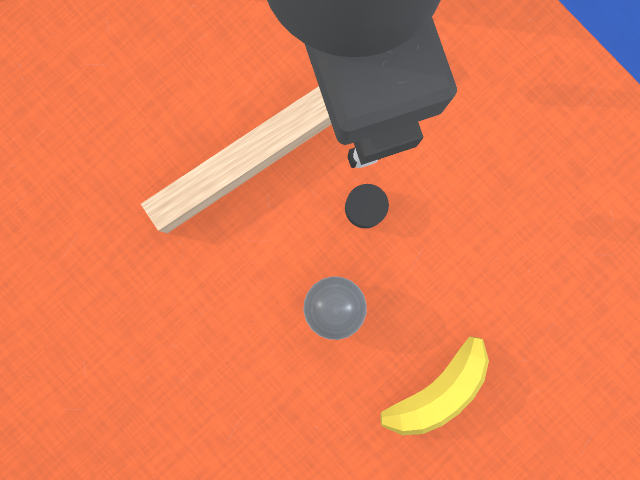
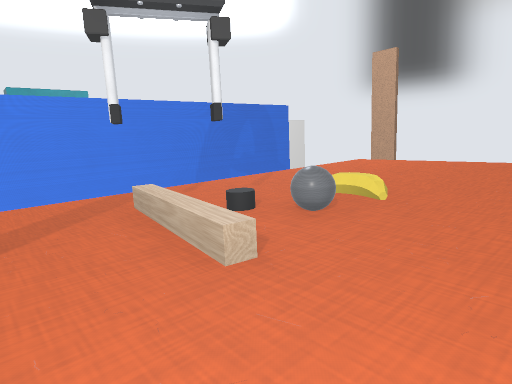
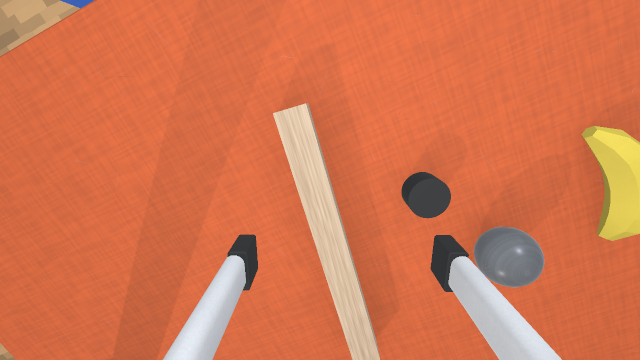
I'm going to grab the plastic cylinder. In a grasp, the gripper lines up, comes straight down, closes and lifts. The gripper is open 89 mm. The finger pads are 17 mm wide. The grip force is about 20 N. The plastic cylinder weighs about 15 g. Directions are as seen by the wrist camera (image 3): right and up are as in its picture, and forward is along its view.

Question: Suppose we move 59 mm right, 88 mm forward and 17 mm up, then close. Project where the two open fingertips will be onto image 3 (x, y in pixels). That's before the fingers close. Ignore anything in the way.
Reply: [352, 203] and [461, 203]

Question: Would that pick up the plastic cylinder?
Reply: Yes

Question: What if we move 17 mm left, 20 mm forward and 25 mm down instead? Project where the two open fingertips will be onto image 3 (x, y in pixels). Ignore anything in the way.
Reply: [236, 285] and [389, 286]

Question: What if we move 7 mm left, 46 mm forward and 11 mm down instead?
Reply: [262, 250] and [394, 251]
